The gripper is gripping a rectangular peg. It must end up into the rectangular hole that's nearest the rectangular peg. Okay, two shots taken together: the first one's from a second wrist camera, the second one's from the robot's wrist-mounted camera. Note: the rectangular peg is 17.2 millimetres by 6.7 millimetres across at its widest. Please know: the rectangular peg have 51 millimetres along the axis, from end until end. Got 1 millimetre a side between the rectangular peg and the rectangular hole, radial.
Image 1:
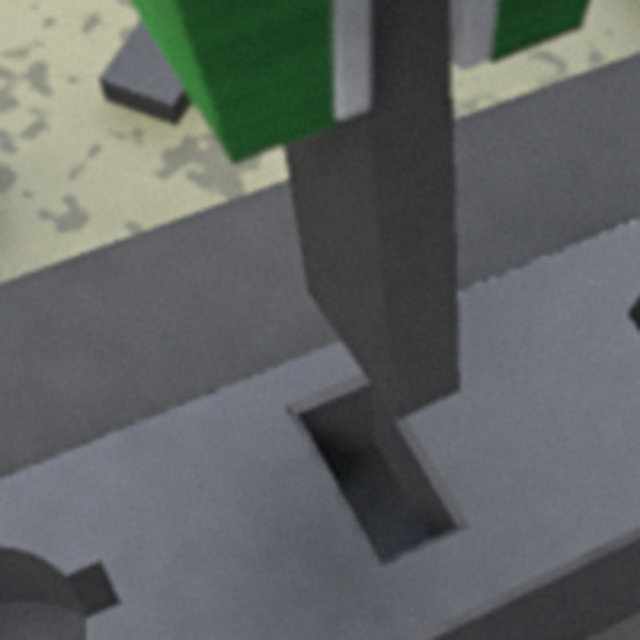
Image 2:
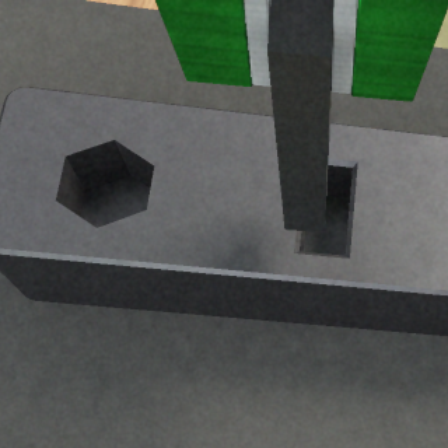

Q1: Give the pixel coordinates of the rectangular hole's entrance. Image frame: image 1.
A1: (375, 465)

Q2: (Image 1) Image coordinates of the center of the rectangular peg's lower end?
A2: (382, 340)

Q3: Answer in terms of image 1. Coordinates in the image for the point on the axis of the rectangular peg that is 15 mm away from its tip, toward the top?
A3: (371, 232)

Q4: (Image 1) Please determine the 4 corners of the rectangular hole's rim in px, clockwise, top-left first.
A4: (295, 409), (371, 377), (458, 522), (380, 558)

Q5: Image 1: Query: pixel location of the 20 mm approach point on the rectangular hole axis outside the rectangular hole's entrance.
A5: (370, 356)

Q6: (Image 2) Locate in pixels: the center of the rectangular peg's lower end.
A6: (307, 184)

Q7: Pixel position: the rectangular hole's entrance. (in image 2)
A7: (326, 206)

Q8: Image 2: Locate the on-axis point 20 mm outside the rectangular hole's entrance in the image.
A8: (328, 151)

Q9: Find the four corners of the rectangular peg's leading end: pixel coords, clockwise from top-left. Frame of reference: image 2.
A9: (290, 137), (329, 140), (324, 232), (284, 229)

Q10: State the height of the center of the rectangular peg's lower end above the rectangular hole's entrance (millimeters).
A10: 15

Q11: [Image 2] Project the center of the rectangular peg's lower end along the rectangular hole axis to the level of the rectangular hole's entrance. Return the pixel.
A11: (308, 223)

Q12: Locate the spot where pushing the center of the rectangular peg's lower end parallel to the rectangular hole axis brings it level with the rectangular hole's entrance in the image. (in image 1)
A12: (386, 422)

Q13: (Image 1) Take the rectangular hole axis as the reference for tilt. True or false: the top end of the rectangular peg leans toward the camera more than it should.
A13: False

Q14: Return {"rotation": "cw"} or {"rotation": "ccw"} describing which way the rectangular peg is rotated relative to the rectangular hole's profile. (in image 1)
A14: {"rotation": "ccw"}

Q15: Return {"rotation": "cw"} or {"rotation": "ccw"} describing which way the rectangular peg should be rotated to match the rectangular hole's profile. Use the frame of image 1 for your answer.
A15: {"rotation": "cw"}

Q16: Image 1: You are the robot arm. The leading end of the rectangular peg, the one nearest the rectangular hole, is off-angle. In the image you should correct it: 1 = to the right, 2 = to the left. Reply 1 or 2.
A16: 2

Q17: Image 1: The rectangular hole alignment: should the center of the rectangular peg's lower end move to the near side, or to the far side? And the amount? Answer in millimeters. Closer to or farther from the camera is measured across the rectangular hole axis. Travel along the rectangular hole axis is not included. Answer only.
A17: 5 mm to the near side

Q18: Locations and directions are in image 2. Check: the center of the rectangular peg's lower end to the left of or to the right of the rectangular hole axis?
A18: Left

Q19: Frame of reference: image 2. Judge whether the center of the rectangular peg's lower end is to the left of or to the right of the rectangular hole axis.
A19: Left

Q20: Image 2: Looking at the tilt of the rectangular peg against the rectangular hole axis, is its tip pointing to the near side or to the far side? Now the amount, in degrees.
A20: 4° to the far side

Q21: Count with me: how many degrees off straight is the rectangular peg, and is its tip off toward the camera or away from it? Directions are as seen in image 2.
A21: 4 degrees, away from the camera.
